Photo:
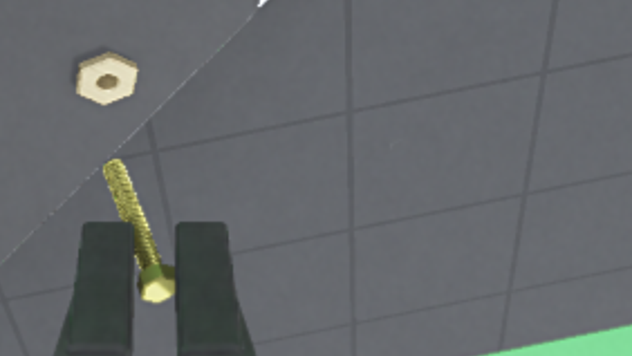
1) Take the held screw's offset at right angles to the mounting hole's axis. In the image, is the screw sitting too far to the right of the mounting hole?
No
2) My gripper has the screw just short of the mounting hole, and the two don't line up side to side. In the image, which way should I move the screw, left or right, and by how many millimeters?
Right, 1.2 mm
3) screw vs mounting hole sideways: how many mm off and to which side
1.2 mm, left
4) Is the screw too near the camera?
Yes
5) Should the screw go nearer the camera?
No
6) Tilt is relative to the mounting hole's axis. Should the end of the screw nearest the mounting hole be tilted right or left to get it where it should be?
right
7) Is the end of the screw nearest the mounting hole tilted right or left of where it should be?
left
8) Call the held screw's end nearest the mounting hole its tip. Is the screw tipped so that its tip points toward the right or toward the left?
Its tip points toward the left.
